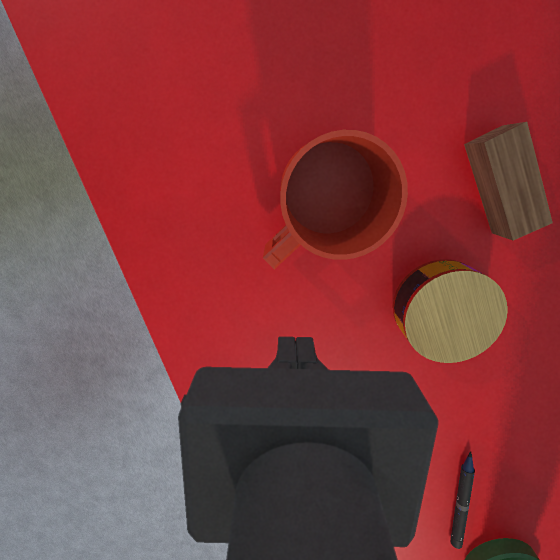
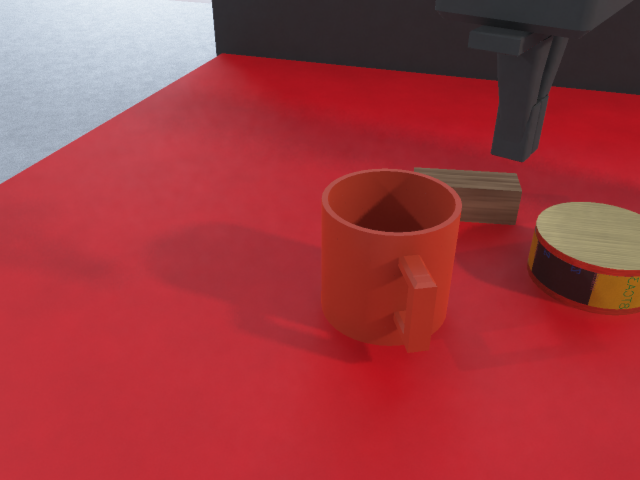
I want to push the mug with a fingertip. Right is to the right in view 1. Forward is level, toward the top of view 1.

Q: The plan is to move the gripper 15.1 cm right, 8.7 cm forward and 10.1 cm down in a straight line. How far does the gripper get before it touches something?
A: All the way
